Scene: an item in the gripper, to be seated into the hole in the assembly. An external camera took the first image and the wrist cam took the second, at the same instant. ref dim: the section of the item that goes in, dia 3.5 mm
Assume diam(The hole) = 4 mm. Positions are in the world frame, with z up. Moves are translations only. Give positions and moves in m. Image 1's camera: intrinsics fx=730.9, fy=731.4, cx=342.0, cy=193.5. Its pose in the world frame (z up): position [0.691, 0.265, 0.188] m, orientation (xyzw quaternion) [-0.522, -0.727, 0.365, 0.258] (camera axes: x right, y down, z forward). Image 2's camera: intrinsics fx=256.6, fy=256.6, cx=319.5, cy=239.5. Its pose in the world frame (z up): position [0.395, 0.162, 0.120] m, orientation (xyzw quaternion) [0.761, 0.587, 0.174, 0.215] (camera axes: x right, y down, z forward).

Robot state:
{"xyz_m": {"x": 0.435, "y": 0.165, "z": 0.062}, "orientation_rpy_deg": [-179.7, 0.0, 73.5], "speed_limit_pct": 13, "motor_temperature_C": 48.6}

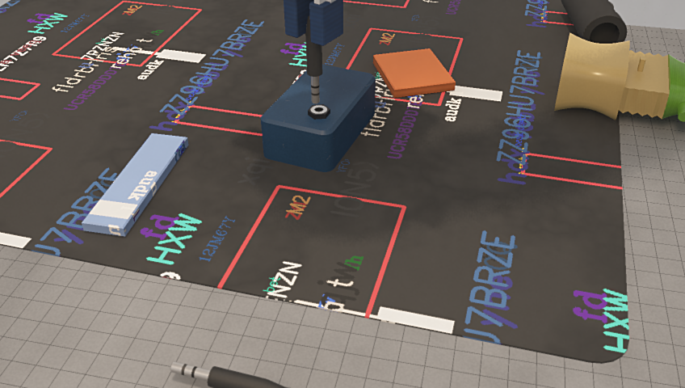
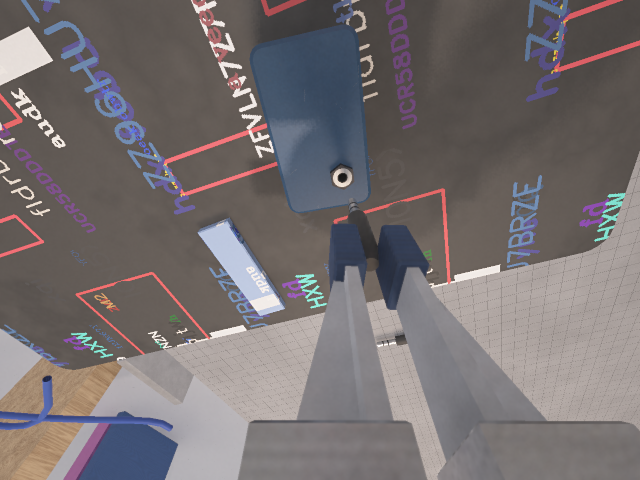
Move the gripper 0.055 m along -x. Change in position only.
{"x": -0.055, "y": 0.000, "z": 0.000}
